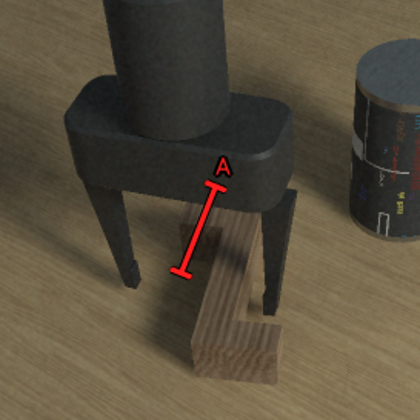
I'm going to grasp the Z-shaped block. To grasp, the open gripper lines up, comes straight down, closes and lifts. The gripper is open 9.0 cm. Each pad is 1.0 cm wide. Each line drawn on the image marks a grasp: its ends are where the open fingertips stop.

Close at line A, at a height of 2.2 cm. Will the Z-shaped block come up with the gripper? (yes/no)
yes
